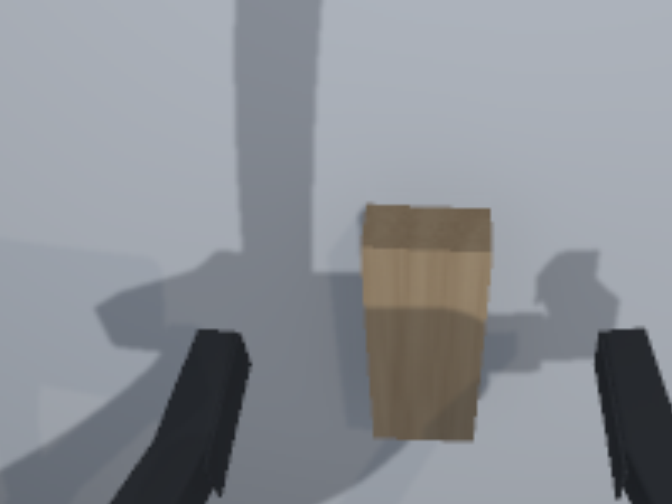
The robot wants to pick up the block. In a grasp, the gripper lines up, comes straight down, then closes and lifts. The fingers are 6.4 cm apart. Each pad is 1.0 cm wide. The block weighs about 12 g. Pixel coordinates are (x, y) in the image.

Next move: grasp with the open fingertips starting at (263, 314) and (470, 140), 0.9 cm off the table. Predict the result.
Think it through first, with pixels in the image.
Way in: clear.
The fingers overlap it by 0.3 cm from their tips.
They meet a corner or a slope.
That's too steep for friction to hold.
Answer: It slips out as the fingers close.
